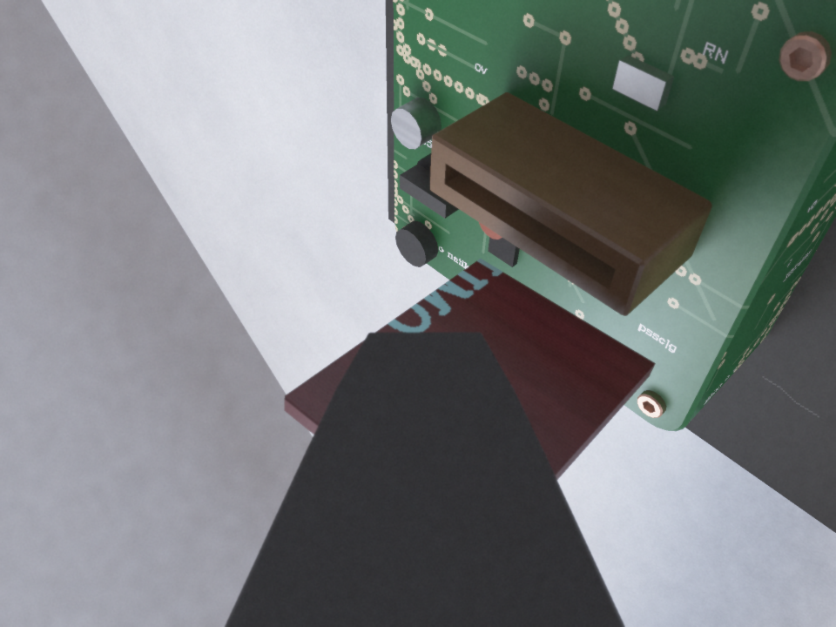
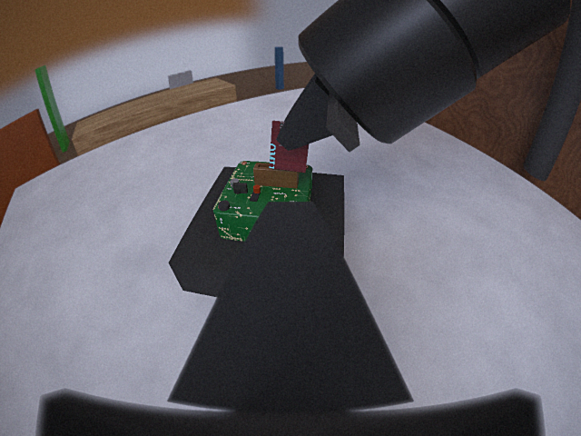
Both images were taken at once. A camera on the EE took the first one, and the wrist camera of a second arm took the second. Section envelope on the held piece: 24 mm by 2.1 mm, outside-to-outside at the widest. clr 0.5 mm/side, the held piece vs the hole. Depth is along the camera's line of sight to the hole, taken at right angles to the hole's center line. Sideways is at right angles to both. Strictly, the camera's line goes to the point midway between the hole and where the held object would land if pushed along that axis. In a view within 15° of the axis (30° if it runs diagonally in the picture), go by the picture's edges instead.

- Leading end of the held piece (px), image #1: (561, 313)
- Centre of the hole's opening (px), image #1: (523, 223)
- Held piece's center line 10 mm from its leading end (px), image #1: (513, 356)
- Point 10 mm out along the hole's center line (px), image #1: (465, 265)
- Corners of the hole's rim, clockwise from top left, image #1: (445, 163), (615, 269), (609, 289), (444, 184)
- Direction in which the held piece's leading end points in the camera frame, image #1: [0.64, -0.46, 0.62]
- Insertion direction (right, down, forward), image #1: [0.70, -0.52, 0.48]
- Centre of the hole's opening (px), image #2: (276, 166)
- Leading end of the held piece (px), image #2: (287, 169)
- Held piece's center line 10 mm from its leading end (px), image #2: (288, 155)
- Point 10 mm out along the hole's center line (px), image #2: (275, 154)
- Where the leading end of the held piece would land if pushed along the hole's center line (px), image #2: (287, 172)
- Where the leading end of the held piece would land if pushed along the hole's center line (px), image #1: (574, 302)

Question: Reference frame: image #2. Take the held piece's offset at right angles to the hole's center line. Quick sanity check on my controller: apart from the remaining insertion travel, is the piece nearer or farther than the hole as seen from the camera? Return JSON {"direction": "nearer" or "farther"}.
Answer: {"direction": "nearer"}

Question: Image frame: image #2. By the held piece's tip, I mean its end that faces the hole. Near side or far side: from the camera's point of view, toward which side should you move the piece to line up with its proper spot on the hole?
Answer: Far side

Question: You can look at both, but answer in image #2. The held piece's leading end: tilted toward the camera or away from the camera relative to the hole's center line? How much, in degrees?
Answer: Toward, 7°

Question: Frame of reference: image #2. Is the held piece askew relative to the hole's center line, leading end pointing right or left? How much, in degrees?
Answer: Left, 6°

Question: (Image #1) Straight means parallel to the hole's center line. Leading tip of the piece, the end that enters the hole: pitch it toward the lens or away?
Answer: Toward the lens

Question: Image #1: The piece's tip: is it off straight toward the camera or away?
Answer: Away, by 9°.
